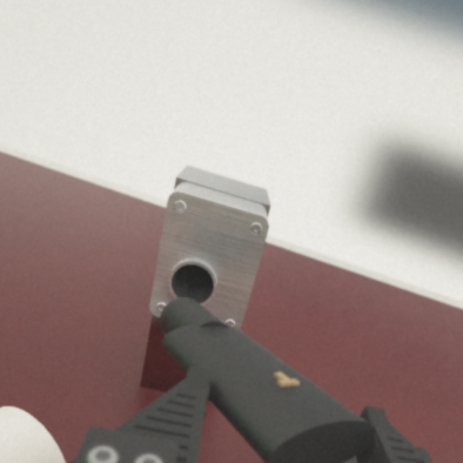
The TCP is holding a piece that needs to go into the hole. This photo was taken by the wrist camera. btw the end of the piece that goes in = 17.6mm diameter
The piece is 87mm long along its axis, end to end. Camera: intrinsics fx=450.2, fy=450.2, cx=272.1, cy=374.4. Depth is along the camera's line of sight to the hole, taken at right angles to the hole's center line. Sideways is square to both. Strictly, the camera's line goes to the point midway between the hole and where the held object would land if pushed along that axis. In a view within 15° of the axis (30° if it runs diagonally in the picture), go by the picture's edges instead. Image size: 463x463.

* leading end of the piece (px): [180, 318]
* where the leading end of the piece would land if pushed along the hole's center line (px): [189, 288]
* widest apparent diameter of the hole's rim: 42 px
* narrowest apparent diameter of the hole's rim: 38 px
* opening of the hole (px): [192, 284]
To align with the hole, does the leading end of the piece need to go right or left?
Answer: right
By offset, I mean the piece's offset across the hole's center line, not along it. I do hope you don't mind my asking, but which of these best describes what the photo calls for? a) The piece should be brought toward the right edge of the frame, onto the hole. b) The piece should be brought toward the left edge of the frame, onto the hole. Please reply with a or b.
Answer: a
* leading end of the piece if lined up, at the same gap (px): [184, 314]
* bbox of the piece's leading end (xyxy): [159, 297, 200, 338]
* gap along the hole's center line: 32.7 mm
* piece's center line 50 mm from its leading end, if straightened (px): [159, 389]
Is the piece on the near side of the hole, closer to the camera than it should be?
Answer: No
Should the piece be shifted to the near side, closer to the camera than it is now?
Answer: Yes
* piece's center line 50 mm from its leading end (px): [249, 379]
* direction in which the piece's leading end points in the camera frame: [-0.56, -0.46, 0.69]
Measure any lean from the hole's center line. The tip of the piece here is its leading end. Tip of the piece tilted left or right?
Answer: Left
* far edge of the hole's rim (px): [187, 302]
